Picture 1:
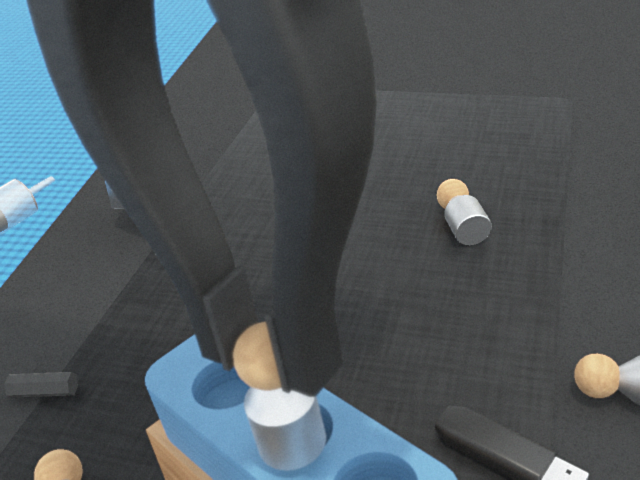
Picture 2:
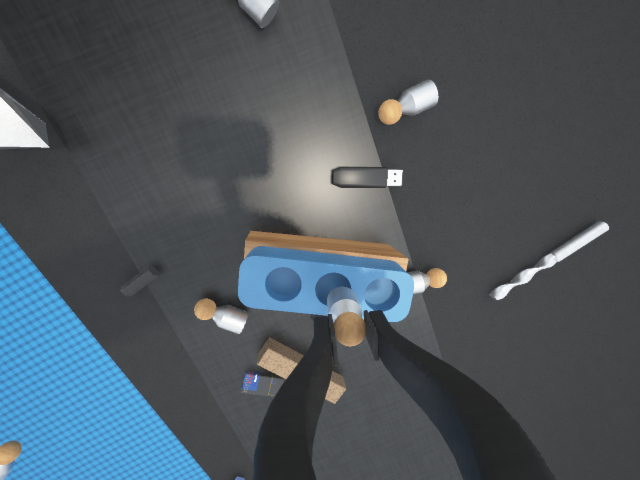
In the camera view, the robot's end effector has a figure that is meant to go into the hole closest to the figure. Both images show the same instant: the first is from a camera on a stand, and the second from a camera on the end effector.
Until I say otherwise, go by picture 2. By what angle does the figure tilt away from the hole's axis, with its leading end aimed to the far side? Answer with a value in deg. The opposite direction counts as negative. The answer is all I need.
-1

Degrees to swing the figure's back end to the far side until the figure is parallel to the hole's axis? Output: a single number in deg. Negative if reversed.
-1

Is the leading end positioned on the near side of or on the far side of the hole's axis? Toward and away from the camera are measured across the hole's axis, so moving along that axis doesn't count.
Far side

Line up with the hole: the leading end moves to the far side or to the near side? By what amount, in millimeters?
Near side, 6.6 mm

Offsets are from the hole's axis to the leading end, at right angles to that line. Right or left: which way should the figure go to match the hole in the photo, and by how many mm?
Left, 3.6 mm

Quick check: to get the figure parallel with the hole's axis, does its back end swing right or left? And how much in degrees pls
0 degrees
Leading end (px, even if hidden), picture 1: (292, 442)
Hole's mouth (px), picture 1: (293, 429)
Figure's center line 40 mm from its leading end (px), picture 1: (261, 334)
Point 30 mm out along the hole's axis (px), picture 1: (272, 351)
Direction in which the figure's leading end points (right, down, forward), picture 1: [0.16, 0.81, 0.57]
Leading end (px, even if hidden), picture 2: (341, 300)
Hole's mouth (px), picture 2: (333, 289)
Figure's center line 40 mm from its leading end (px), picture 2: (351, 336)
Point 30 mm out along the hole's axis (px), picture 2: (338, 312)
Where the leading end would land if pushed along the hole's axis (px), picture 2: (341, 298)
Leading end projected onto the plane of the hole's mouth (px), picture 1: (294, 450)

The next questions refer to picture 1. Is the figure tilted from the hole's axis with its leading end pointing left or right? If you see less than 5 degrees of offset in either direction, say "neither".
neither
